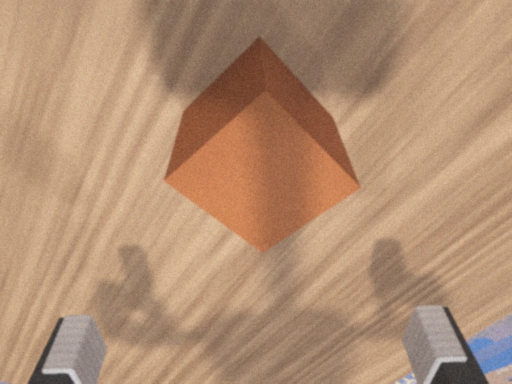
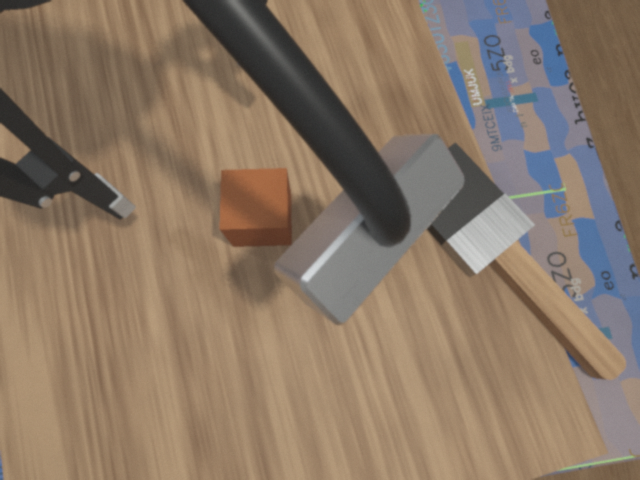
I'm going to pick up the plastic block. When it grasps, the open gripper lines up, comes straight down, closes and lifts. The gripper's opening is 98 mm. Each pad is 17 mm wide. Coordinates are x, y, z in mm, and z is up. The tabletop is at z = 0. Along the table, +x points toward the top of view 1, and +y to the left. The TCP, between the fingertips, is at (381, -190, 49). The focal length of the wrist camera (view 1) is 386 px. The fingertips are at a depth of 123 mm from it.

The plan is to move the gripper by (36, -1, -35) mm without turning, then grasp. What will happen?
It slips out as the fingers close.

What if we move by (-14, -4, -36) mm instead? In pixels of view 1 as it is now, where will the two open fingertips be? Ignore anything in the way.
(144, 272) and (379, 266)
